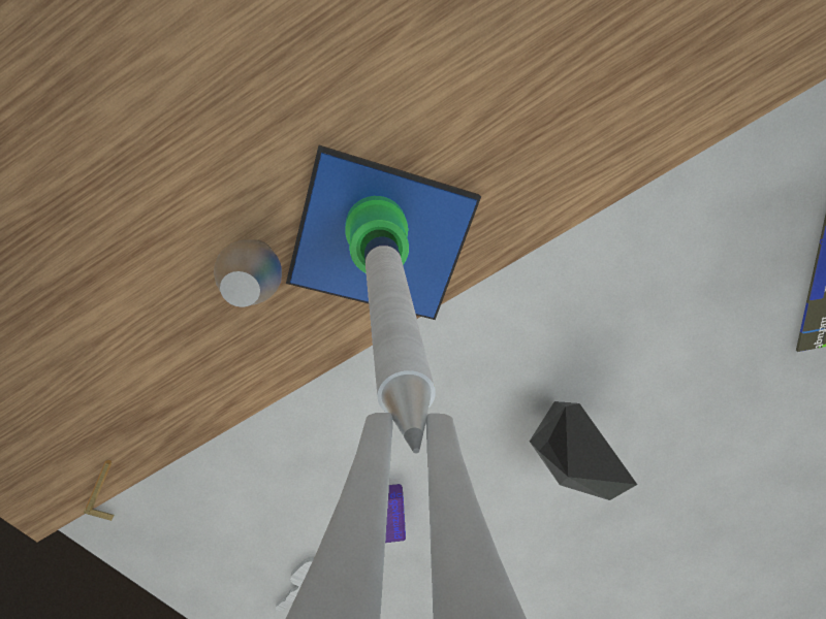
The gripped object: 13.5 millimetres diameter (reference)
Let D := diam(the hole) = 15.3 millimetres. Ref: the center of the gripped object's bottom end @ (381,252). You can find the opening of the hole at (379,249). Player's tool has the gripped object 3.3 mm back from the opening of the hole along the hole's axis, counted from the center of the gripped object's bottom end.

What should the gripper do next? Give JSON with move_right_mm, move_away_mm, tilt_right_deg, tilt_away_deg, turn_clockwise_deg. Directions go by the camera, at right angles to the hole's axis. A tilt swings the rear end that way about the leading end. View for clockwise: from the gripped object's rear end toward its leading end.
{"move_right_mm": -0.6, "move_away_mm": -0.3, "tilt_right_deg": 0, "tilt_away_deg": -1, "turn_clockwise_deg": 0}
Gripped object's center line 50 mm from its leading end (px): (391,310)
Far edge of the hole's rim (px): (382,266)
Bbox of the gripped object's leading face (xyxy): [367, 238, 396, 265]
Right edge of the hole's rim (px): (398,246)
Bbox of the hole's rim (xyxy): [360, 230, 398, 266]
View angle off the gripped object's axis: 21°
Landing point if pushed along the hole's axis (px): (381,249)
